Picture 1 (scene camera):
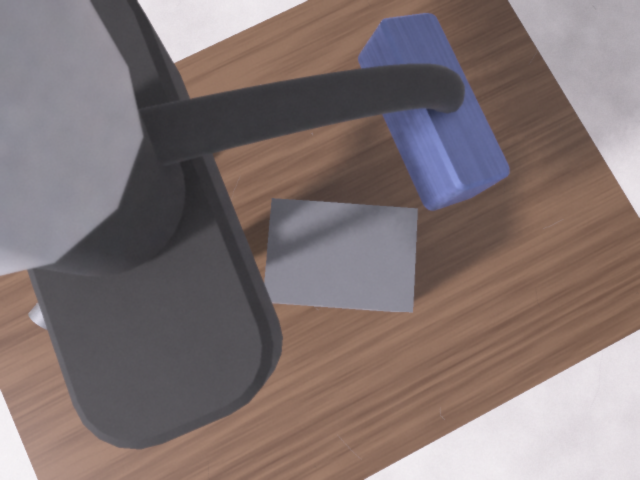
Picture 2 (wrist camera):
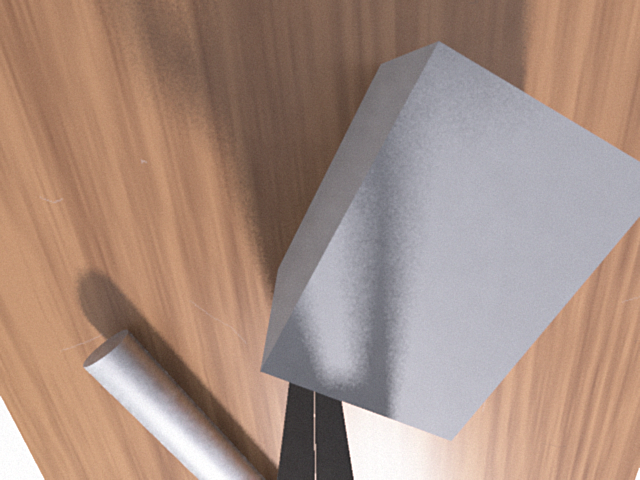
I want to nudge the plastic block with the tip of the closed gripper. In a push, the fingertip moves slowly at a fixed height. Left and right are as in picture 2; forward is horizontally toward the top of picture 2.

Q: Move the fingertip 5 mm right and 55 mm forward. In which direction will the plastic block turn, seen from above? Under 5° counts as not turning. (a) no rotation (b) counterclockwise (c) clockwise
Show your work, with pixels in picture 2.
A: The push goes from [313, 381] to [328, 252].
In picture 2, it goes mostly up.
The center of mass is at [413, 238]. Projected to the push's height, it's at [401, 221].
The push's line passes left of the center of mass.
Pushing up, left of the center of mass, turns it clockwise.
Answer: c

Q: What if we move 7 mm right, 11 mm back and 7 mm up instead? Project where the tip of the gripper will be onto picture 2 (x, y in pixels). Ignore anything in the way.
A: [333, 415]
